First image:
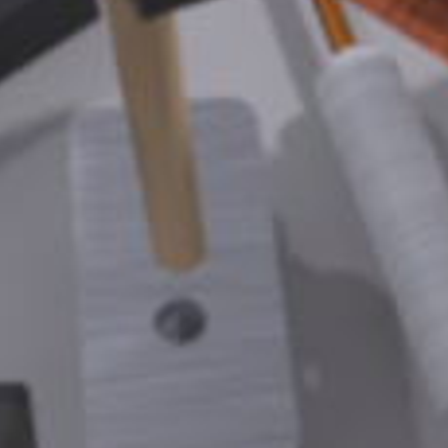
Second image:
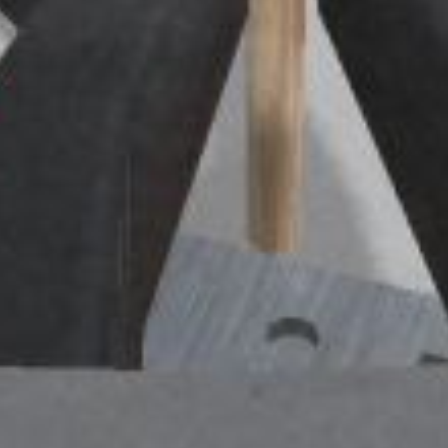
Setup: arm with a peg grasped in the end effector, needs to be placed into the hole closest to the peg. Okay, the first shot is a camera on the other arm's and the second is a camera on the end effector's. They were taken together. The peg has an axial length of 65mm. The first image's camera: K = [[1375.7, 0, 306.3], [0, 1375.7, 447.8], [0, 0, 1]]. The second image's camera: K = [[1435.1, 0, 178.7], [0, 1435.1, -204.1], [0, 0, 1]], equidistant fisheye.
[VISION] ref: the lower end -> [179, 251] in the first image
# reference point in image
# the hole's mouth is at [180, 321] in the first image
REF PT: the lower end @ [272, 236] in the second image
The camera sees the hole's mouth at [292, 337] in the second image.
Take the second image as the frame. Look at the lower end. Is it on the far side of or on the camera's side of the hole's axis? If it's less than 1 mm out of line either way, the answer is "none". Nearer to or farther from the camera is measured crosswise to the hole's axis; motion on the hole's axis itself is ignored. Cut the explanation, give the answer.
none
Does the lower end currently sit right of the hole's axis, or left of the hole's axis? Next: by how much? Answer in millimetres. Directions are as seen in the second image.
Left, 3 mm
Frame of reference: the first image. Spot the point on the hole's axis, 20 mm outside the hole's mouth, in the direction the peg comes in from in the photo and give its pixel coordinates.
[164, 227]
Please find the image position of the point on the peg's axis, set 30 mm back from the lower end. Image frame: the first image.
[148, 63]
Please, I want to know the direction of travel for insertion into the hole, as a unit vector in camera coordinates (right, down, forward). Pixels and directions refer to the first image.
[0.01, 0.42, 0.91]
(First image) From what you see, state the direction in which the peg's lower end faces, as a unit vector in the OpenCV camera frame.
[0.01, 0.42, 0.91]
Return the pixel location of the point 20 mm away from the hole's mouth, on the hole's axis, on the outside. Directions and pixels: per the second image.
[296, 224]
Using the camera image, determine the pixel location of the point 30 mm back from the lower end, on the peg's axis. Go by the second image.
[275, 26]
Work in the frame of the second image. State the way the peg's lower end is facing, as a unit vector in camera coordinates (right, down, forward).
[0.03, 0.87, 0.49]
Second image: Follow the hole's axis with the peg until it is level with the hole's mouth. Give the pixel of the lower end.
[270, 340]
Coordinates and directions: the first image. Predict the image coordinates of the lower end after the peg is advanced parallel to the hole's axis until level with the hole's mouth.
[193, 336]
